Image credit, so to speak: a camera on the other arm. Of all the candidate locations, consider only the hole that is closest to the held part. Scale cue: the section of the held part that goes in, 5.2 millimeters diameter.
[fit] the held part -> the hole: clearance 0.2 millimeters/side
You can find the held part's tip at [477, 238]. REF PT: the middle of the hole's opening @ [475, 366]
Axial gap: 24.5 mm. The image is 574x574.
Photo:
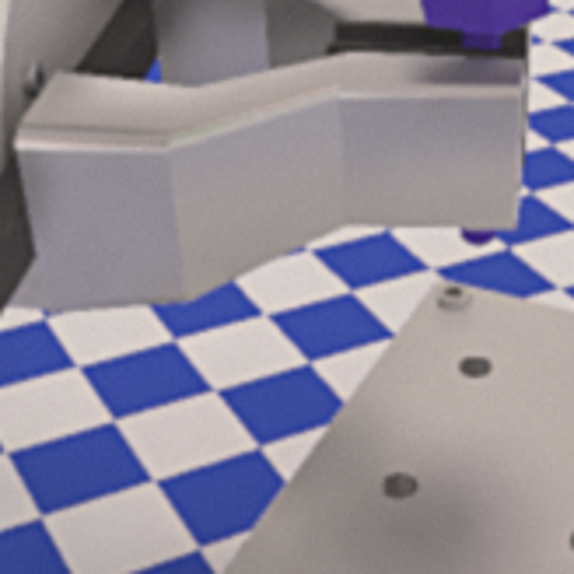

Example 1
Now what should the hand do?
It's lined up and straight, so guide it straight in.
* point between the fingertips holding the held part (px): [524, 113]
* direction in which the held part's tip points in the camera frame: [0.00, 0.83, 0.56]
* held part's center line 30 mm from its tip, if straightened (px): [481, 57]
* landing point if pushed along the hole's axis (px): [475, 367]
